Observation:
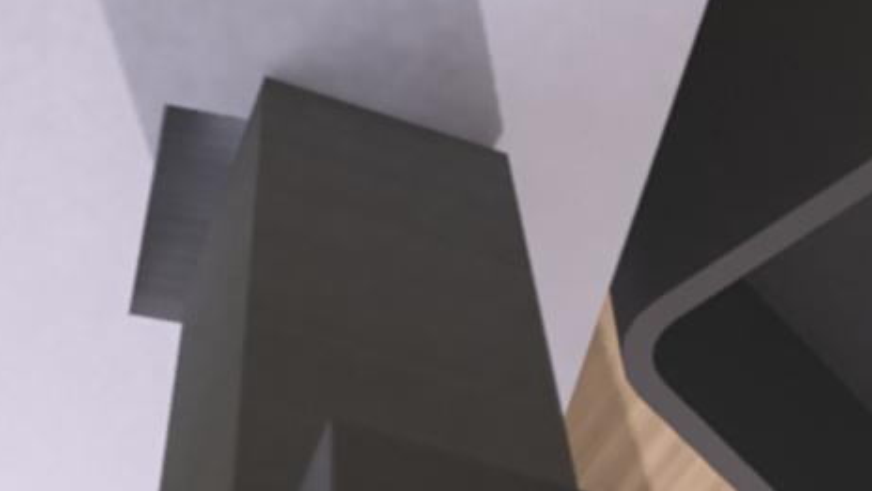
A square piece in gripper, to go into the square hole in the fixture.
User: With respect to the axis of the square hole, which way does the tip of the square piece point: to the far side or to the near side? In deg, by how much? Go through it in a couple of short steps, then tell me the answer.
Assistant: Tip at (344, 220)
20 mm back along its center line: (346, 354)
If it were straight, that would be at (339, 381)
The difference has a component of 26.8 px to the near side
At about 11.39 px/mm, that's 26.8 / 11.39 = 2.4 mm
Its rear end leans asin(2.4 / 20) = 7° that way, so its tip points to the far side
Final answer: far side, 7°
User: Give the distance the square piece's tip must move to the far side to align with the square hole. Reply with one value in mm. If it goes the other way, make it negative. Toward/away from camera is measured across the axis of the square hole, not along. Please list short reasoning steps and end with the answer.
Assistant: Tip at (344, 220), square hole at (272, 235)
Gap along the axis ≈ 1.4 mm
Pushed straight in, it lands at (344, 210)
Its miss has a component of 29.0 px to the near side
Scale that way ≈ 10.39 px/mm
Offset = 29.0 / 10.39 = 2.8 mm
Final answer: +2.8
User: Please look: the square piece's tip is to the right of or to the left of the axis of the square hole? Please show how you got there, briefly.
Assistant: Tip at (344, 220), square hole at (272, 235)
Gap along the axis ≈ 1.4 mm
Pushed straight in, it lands at (344, 210)
Its miss has a component of 69.9 px right
Scale that way ≈ 12.54 px/mm
Offset = 69.9 / 12.54 = 5.6 mm
Final answer: right
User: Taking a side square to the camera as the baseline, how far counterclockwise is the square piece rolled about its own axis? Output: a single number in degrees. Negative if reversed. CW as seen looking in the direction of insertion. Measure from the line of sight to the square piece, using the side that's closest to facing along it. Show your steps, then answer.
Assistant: Across its tip, its midline runs from (231, 185) to (454, 254)
Square to the camera, that would run from (225, 222) to (462, 217)
So it's rolled about 21° clockwise
Final answer: -21
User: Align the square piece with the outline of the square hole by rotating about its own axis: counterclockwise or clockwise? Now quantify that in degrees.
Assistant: counterclockwise, 8°
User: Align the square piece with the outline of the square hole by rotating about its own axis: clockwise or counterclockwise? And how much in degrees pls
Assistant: counterclockwise, 8°
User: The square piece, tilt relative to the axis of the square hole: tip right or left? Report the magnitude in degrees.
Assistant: left, 1°
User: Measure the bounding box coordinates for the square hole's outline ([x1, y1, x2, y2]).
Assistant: [128, 103, 426, 356]
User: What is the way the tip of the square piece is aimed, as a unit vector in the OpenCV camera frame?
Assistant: [0.00, -0.43, 0.90]
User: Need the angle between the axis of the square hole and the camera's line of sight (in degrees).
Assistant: 35°
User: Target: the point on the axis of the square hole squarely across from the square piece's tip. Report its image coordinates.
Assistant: (271, 245)
